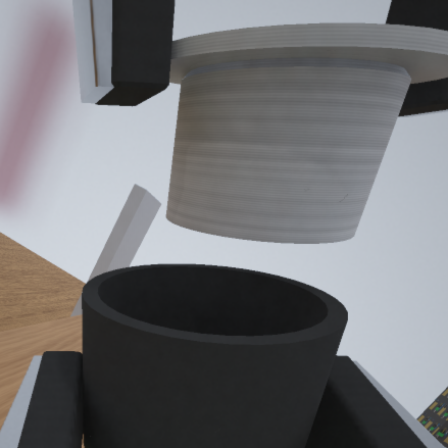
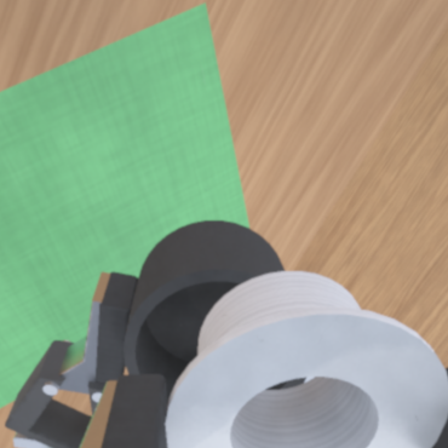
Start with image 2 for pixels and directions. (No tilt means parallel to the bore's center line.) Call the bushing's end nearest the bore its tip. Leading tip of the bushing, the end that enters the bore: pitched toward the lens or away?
Toward the lens
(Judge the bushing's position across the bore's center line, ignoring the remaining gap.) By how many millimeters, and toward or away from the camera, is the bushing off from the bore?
6.9 mm toward the camera.
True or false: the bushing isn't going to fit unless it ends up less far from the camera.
False
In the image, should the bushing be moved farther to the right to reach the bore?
No
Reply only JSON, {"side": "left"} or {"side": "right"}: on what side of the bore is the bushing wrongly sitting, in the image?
{"side": "right"}
